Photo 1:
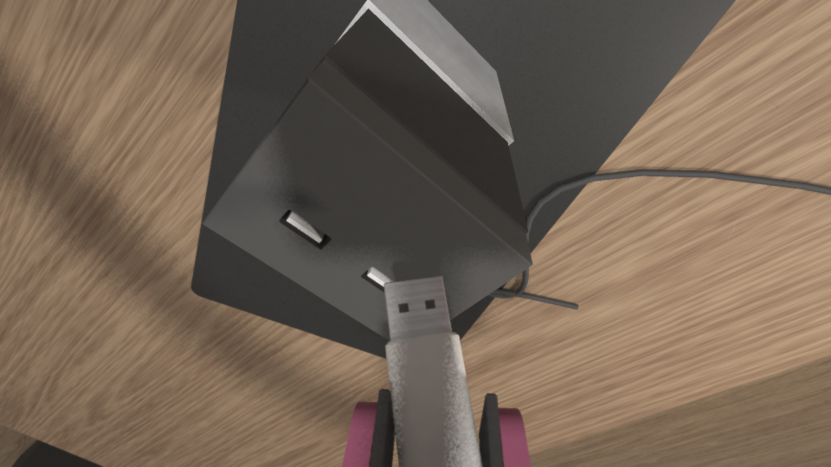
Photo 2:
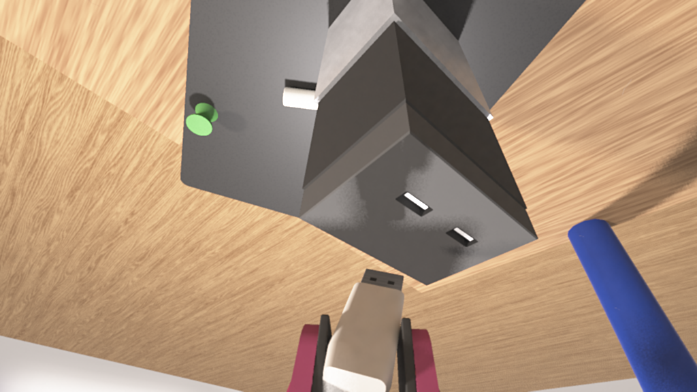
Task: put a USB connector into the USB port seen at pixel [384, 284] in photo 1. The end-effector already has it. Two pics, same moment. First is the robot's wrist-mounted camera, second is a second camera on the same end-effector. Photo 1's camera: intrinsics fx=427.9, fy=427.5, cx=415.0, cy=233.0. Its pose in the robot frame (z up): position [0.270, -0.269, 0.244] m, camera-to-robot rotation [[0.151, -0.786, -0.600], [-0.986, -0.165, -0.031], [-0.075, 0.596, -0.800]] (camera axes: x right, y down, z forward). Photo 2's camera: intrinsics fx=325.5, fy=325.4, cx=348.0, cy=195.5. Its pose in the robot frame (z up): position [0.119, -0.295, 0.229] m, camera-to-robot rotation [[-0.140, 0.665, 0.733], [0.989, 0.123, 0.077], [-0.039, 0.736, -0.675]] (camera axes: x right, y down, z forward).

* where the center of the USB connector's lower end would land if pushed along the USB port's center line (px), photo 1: [418, 235]
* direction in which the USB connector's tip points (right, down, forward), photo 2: [0.24, -0.28, 0.93]
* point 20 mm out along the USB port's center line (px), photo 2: [421, 261]
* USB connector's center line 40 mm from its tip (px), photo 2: [355, 381]
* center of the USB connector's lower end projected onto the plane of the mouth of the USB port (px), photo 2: [382, 235]
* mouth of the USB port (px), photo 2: [414, 204]
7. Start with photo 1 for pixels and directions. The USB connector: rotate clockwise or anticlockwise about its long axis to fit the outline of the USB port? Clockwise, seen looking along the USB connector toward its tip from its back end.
clockwise
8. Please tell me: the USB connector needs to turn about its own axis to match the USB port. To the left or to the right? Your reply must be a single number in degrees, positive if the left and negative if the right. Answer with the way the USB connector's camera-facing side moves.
-41
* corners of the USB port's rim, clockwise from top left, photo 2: [394, 199], [407, 190], [433, 209], [421, 217]
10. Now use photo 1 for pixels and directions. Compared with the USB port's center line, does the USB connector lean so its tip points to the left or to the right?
left
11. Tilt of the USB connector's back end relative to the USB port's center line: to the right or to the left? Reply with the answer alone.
right
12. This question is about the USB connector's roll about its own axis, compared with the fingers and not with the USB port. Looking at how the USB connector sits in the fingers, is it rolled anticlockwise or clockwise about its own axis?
clockwise
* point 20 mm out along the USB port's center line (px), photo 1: [372, 345]
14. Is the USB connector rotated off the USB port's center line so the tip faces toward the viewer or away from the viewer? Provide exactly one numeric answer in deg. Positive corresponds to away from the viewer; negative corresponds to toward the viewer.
-29
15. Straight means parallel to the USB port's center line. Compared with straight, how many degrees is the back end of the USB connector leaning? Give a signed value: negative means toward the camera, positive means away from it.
+29°
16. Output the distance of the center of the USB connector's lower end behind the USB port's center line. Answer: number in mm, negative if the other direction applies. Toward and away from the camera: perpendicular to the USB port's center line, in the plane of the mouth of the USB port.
-17.6
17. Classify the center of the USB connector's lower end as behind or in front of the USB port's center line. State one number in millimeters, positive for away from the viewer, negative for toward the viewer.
-17.6
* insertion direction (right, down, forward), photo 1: [0.07, -0.60, 0.80]
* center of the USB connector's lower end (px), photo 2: [384, 277]
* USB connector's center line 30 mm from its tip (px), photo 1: [436, 441]
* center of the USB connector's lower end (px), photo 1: [412, 281]
